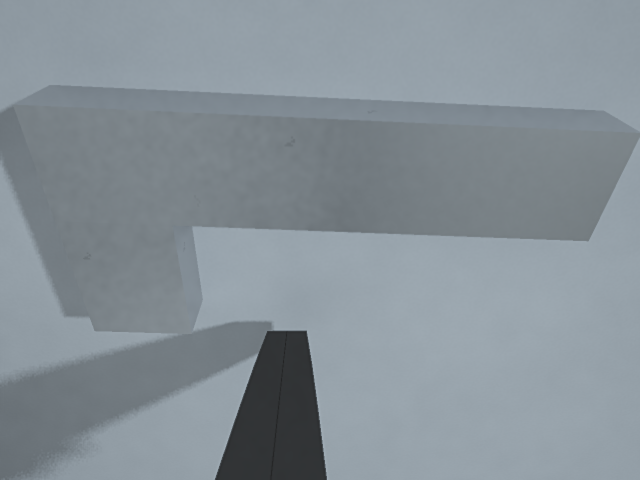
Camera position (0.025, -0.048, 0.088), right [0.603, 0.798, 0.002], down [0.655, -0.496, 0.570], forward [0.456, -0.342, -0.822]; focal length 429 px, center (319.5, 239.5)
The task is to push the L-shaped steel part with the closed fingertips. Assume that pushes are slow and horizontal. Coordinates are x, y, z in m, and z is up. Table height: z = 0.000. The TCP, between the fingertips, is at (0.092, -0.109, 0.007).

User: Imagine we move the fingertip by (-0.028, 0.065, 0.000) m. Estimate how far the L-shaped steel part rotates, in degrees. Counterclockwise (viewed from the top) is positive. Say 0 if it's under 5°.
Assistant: 24
